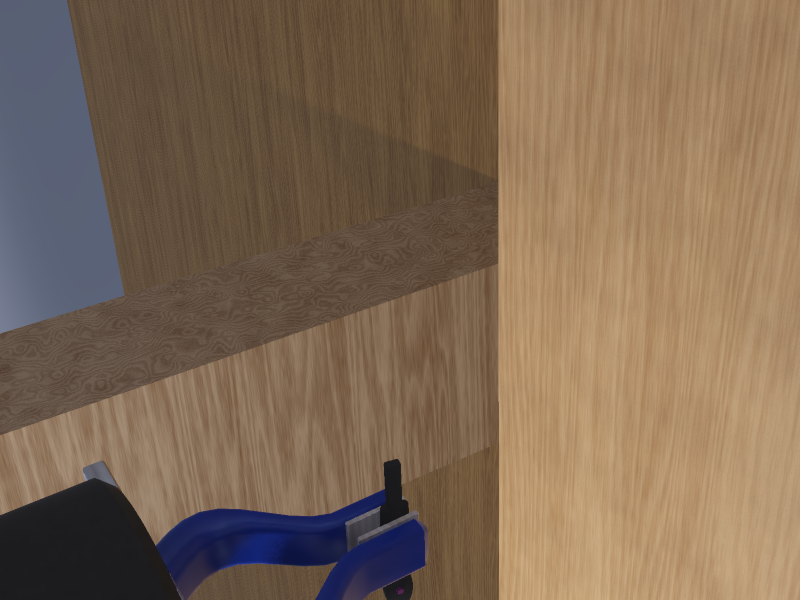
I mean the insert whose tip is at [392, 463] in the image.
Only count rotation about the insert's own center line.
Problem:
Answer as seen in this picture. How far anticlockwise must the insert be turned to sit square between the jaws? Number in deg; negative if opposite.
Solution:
12
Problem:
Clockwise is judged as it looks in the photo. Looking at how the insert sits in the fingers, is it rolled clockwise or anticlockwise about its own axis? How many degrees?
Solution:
12° clockwise
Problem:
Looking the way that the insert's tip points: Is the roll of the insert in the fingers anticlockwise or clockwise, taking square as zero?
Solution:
anticlockwise
